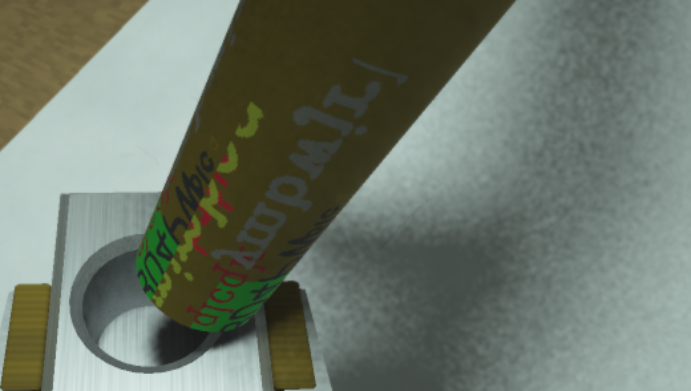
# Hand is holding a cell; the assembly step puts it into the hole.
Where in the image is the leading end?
[199, 275]

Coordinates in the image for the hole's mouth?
[148, 298]

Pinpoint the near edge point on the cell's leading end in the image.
[201, 332]

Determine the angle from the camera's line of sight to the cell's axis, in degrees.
42°

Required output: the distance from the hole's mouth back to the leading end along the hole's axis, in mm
6 mm

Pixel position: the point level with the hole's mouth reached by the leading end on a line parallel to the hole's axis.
[197, 295]

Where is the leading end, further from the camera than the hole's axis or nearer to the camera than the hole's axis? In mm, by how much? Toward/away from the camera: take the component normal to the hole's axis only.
further, 1 mm

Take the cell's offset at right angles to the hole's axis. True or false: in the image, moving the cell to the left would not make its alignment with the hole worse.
True

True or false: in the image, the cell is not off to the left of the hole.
True

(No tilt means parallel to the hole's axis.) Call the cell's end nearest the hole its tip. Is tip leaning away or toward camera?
toward

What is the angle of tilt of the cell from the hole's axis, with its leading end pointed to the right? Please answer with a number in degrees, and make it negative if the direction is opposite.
-16
